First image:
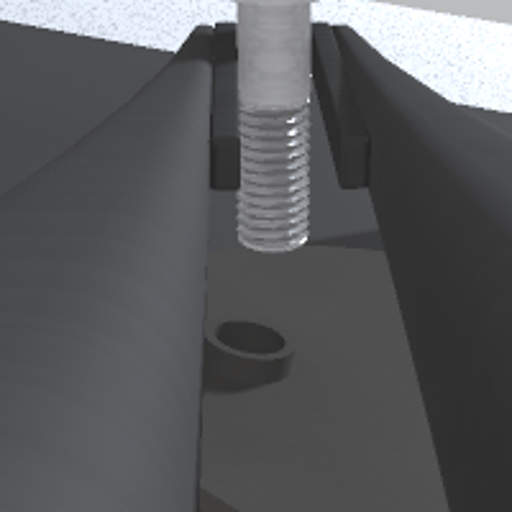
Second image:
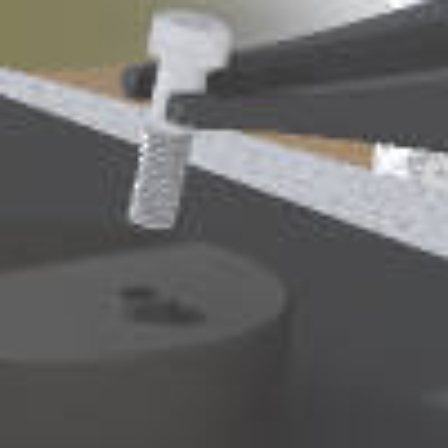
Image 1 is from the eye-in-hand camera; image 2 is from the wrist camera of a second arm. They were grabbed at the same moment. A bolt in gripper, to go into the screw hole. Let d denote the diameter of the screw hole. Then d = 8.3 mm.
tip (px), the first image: (272, 239)
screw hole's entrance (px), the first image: (249, 337)
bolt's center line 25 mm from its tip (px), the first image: (274, 18)
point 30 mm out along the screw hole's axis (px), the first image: (299, 86)
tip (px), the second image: (150, 219)
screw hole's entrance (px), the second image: (144, 294)
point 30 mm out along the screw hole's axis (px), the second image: (156, 114)
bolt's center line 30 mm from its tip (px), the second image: (189, 41)
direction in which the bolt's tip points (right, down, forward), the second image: [-0.18, 0.85, 0.50]
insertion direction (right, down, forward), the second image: [-0.04, 0.92, 0.39]
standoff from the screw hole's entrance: 12.6 mm
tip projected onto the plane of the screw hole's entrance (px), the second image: (146, 293)
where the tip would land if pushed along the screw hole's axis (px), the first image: (252, 339)

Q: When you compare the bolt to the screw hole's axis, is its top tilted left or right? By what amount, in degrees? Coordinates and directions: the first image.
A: left, 10°

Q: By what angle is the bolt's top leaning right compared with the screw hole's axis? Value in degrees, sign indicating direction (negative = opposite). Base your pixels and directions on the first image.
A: -10

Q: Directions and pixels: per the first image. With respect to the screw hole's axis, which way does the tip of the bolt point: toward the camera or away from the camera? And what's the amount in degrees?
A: away, 3°

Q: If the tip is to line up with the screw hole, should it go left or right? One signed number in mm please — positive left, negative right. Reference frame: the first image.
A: 0.4

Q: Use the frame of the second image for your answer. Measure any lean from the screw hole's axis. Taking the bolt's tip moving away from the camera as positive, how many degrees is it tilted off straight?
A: 7°

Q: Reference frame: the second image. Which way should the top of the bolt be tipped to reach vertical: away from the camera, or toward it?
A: away
